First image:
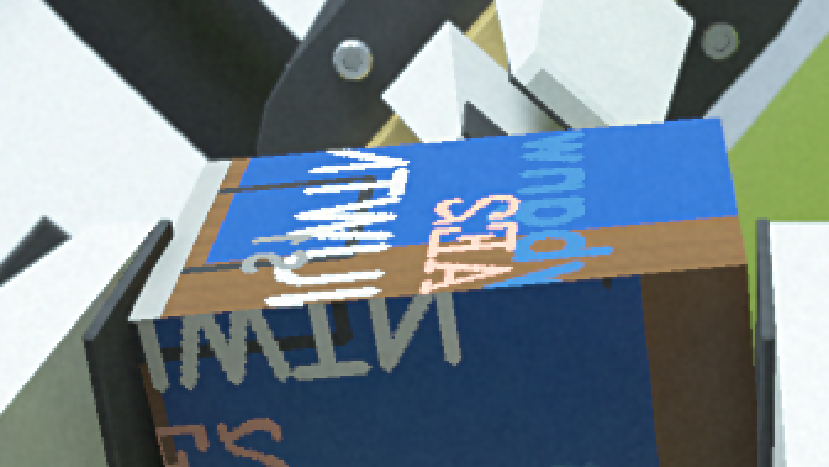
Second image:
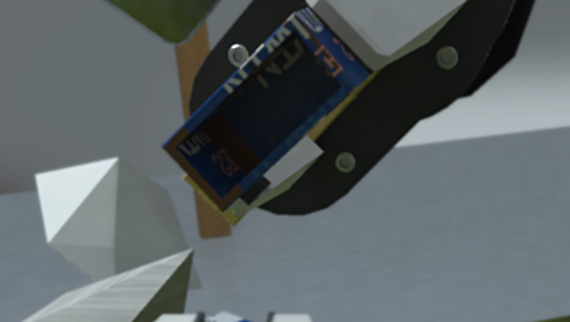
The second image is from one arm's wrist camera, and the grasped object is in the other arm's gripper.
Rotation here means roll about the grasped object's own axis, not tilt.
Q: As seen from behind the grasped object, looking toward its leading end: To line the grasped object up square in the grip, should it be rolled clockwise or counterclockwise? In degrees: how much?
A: clockwise, 4 degrees
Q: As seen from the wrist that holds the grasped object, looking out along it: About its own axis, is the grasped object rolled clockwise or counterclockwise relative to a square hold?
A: counterclockwise
